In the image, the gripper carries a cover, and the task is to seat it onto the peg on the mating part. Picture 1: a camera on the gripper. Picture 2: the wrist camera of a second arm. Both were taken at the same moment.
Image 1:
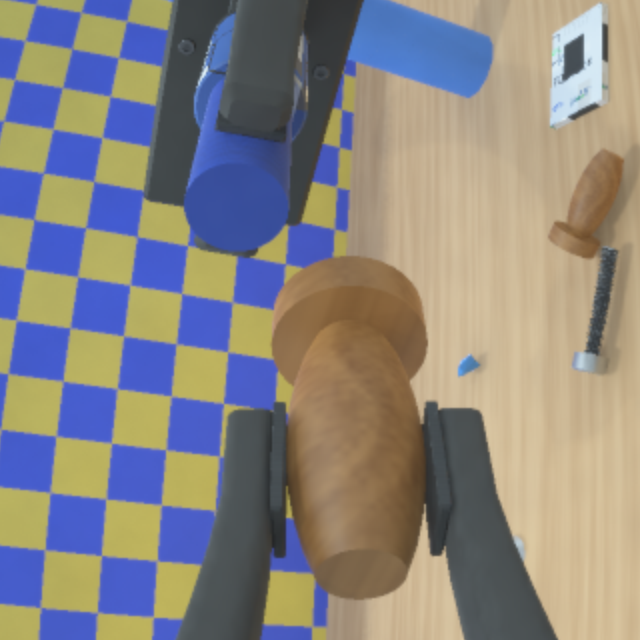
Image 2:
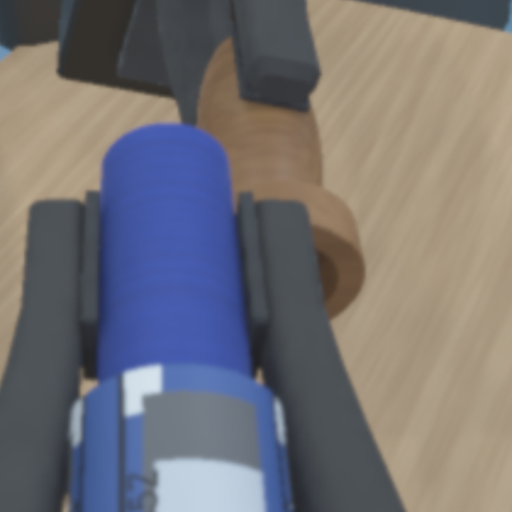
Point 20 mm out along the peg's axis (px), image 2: [161, 81]
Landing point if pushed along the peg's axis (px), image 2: [278, 284]
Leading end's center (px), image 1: [348, 316]
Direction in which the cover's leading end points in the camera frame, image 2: [0.01, 0.74, -0.68]
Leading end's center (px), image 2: [278, 284]
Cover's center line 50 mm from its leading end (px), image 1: [359, 531]

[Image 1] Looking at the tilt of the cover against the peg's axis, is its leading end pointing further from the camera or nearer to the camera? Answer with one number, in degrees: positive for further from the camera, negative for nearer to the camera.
0.0
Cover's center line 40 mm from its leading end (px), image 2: [255, 118]
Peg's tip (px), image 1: [236, 208]

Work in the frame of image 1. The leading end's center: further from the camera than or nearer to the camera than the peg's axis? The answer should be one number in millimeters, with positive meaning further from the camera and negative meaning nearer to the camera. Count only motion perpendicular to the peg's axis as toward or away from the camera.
23.3
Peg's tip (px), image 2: [165, 171]
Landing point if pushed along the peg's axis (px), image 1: [348, 315]
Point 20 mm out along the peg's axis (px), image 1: [227, 277]
